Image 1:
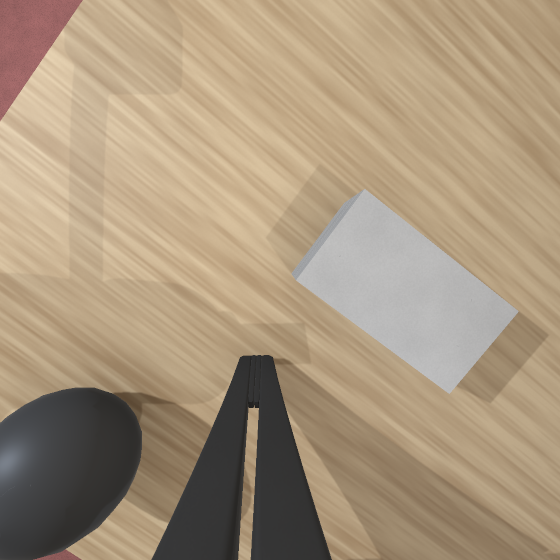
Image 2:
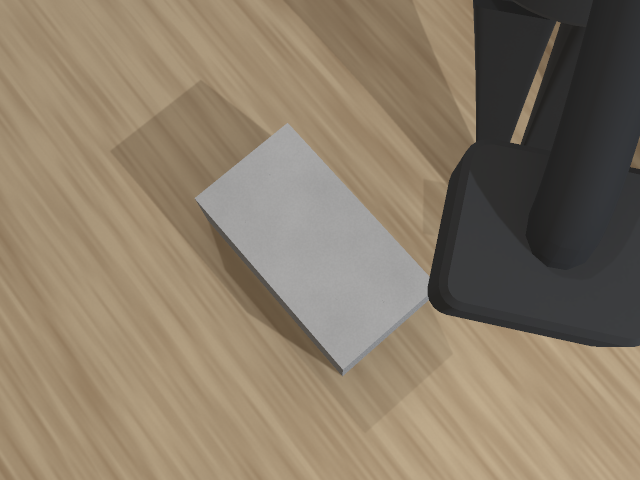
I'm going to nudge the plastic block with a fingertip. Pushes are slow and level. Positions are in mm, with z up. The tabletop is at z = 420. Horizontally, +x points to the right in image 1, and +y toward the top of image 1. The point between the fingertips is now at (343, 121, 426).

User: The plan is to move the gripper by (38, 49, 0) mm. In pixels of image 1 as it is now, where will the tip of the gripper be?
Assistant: (331, 264)

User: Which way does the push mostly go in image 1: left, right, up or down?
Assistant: up

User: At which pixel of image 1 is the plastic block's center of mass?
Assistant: (392, 290)

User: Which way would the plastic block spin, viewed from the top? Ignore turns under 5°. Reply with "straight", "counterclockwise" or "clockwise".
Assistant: clockwise
